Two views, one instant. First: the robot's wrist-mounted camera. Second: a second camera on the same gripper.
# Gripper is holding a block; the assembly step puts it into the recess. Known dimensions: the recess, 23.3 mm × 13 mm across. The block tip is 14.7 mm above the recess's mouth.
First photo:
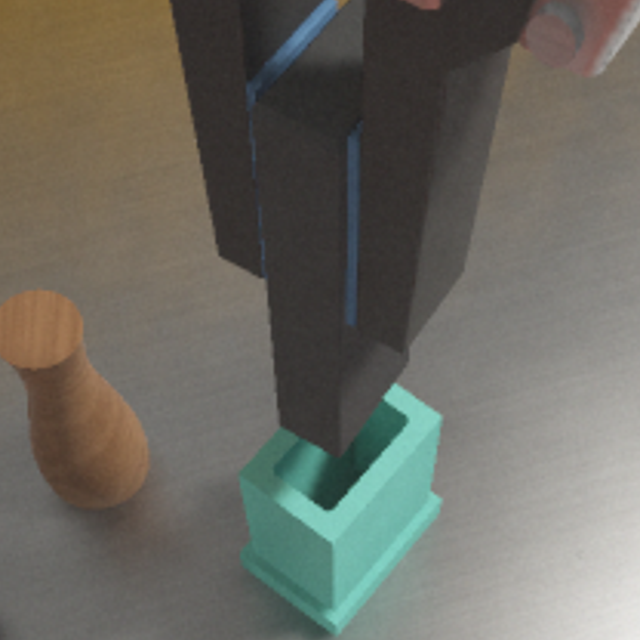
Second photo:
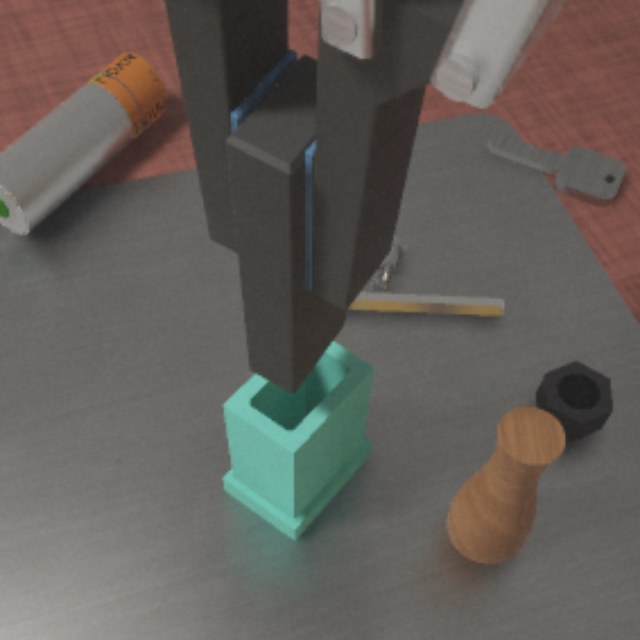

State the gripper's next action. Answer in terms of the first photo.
Tilt the block's back end 4° towards the camera, pivoting on its bottom. Turn it 6° clockwise, as seen from its back end. Shift the block 0.7 mm towards the camera. Then push it straight in.
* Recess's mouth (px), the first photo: (341, 444)
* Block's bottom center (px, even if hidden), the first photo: (344, 396)
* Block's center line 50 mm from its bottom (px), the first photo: (346, 146)
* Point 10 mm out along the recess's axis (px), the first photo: (341, 415)
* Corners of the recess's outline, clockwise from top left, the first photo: (353, 378), (411, 419), (329, 514), (269, 470)
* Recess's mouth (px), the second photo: (300, 385)
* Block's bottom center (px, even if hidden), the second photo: (298, 348)
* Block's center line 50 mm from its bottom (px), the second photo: (297, 167)
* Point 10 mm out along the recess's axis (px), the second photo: (300, 359)
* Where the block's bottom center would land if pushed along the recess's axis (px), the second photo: (297, 388)
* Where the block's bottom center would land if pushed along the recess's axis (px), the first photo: (344, 441)

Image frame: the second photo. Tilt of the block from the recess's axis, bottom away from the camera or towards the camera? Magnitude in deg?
Away, 4°

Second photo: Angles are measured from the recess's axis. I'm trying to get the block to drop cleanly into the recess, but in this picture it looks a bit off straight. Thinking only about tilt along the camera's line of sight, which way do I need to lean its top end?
Away from the camera
